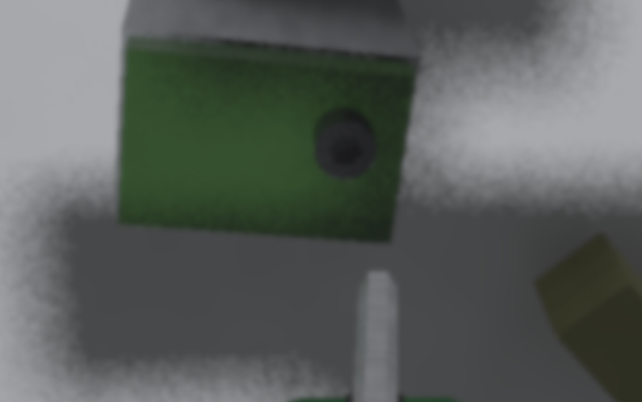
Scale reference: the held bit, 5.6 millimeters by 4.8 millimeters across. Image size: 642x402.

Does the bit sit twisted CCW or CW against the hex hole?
It sits twisted 7.7° CCW.

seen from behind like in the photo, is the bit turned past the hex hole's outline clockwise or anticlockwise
anticlockwise

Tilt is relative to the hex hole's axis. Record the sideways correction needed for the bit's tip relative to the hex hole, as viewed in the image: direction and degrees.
Left, 5.9°

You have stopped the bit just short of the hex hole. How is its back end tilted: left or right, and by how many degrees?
Left, 5.9°

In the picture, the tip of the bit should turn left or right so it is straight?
left

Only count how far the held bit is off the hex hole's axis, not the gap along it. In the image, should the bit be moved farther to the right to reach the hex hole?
No

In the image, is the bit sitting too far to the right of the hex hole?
Yes

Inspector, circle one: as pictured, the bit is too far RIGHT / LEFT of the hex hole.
Right
